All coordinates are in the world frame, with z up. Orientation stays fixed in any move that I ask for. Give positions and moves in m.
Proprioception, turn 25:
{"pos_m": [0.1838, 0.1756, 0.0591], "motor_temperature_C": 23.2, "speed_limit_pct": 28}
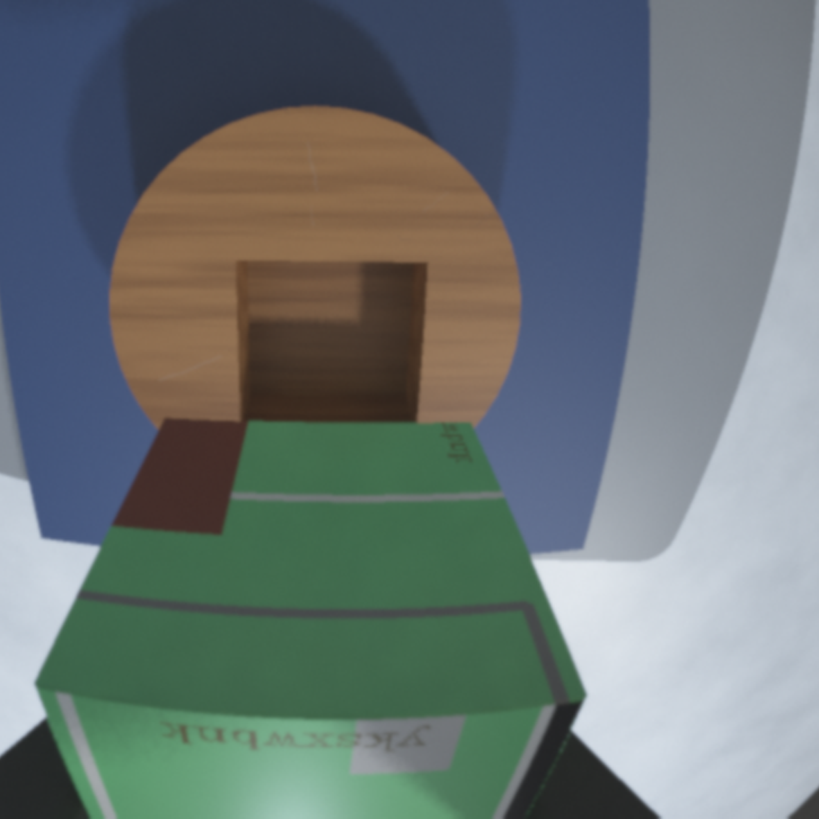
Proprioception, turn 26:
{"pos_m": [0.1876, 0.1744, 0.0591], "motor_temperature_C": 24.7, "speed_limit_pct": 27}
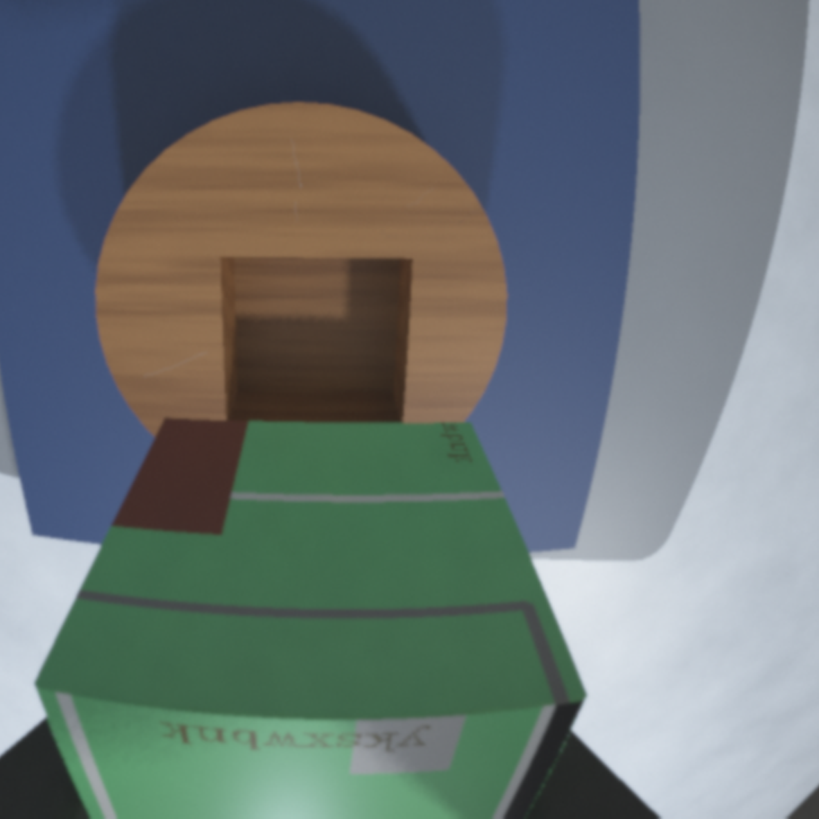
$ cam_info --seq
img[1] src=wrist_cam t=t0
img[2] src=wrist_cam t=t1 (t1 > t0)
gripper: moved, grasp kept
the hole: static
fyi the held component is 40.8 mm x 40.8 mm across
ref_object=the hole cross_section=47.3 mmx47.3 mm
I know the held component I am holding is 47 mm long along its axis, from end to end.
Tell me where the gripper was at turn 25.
[0.1838, 0.1756, 0.0591]
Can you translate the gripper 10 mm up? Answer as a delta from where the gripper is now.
[0.0000, 0.0000, 0.0100]
